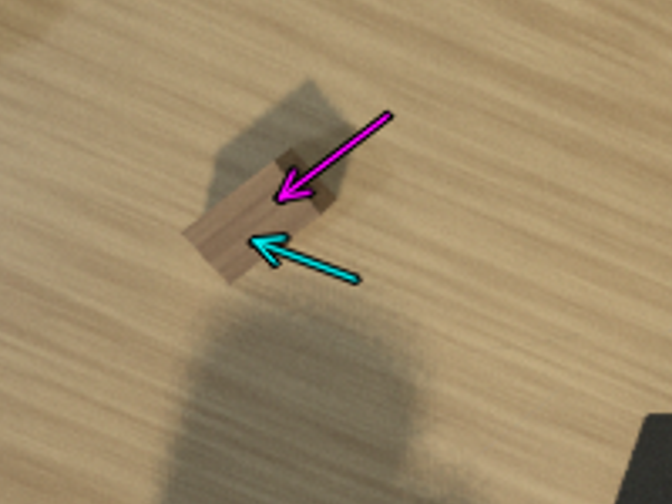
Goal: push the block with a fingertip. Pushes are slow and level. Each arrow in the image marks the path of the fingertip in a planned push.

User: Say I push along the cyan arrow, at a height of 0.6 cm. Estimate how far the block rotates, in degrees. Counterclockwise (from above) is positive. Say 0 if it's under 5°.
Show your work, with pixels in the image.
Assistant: The push goes from [355, 279] to [254, 241].
In the image, it goes mostly left.
The center of mass is at [260, 215].
The push's line passes below the center of mass.
Pushing left, below the center of mass, turns it clockwise.
Answer: -37
